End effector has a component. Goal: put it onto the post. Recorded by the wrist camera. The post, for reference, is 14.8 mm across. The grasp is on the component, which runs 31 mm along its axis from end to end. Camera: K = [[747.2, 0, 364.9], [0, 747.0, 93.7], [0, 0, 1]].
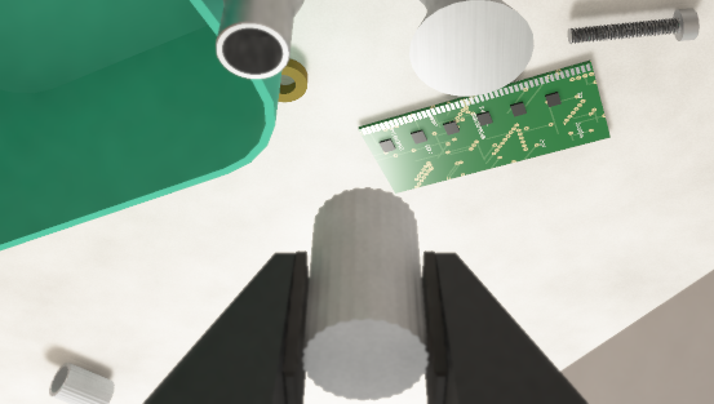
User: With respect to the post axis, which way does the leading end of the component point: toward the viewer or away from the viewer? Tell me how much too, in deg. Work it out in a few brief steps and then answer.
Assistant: Leading end at (365, 227)
30 mm back along its center line: (365, 358)
If it were straight, that would be at (366, 376)
The difference has a component of 16.0 px toward the viewer
At about 3.1 px/mm, that's 16.0 / 3.1 = 5.2 mm
Its rear end leans asin(5.2 / 30) = 10° that way, so its leading end points away from the viewer
Final answer: Away, 10°

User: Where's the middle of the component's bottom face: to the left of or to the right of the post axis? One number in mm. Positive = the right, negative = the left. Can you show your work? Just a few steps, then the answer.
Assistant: Leading end at (365, 227), post at (252, 52)
Gap along the axis ≈ 27.4 mm
Pushed straight on, it lands at (364, 126)
Its miss has a component of 116.8 px to the right
Scale that way ≈ 4.8 px/mm
Offset = 116.8 / 4.8 = 24.3 mm
Final answer: 24.3

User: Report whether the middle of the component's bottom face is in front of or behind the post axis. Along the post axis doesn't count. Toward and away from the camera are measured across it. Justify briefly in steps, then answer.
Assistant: Leading end at (365, 227), post at (252, 52)
Gap along the axis ≈ 27.4 mm
Pushed straight on, it lands at (364, 126)
Its miss has a component of 65.7 px away from the viewer
Scale that way ≈ 3.53 px/mm
Offset = 65.7 / 3.53 = 18.6 mm
Final answer: Behind

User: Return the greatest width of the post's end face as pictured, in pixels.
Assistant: 75 px

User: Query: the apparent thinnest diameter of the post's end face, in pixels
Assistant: 57 px

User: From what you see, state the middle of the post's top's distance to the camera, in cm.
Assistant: 15.1 cm

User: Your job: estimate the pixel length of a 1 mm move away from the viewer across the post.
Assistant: 3.9
